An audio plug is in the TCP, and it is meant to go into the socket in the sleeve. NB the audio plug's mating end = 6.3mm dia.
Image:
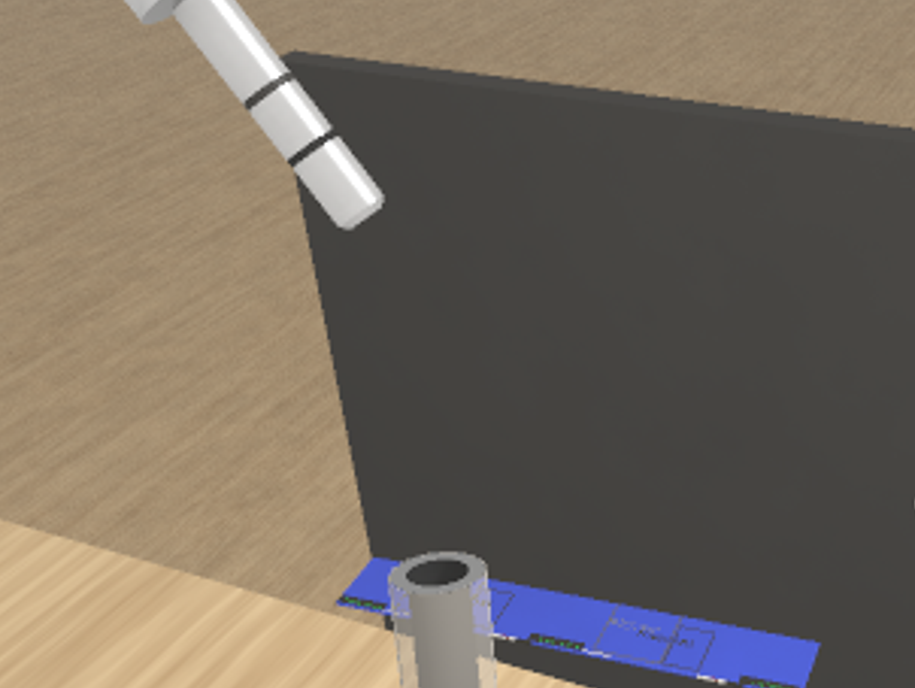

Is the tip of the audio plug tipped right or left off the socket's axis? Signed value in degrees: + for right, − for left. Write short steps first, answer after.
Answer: Tip at (366, 217)
20 mm back along its center line: (251, 69)
If it were straight, that would be at (346, 37)
The difference has a component of 99.1 px left
At about 9.39 px/mm, that's 99.1 / 9.39 = 10.6 mm
Its back end leans asin(10.6 / 20) = 32° that way, so its tip points right
Answer: 32
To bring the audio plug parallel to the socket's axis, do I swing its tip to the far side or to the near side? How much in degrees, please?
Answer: 10 degrees to the far side
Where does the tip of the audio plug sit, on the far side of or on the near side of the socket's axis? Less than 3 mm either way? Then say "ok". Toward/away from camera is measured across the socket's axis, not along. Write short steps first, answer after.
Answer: Tip at (366, 217), socket at (437, 572)
Gap along the axis ≈ 36.6 mm
Pushed straight in, it lands at (399, 507)
Its miss has a component of 69.3 px to the far side
Scale that way ≈ 3.39 px/mm
Offset = 69.3 / 3.39 = 20.4 mm
Answer: Far side
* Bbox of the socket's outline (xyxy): [406, 559, 469, 586]
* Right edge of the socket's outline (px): (469, 568)
